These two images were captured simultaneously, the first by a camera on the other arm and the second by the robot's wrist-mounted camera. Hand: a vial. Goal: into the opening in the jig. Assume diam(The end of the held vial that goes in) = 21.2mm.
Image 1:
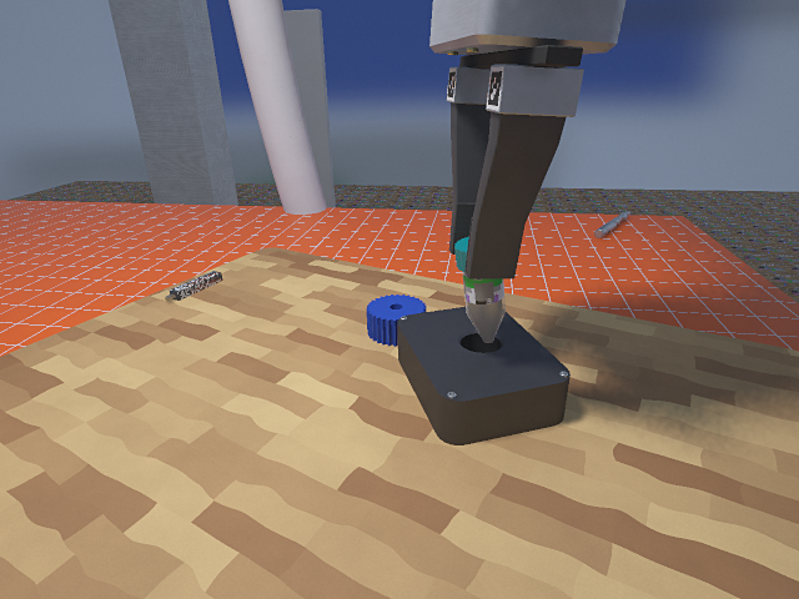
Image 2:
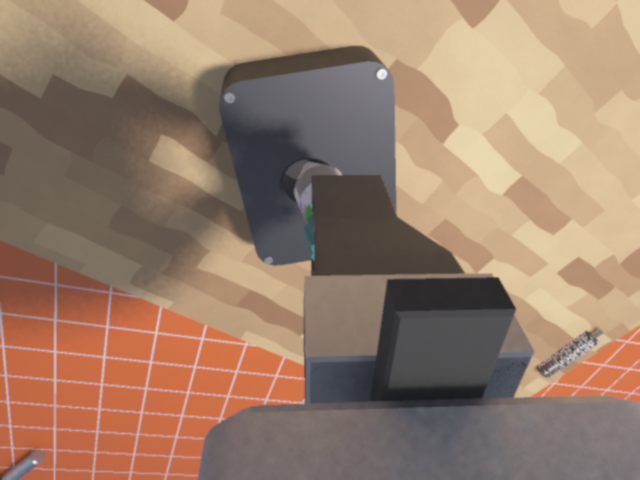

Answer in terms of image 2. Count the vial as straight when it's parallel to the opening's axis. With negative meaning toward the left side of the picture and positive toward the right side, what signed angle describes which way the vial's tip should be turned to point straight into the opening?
+7°

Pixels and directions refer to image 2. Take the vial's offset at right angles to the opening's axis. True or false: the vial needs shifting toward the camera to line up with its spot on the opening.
False
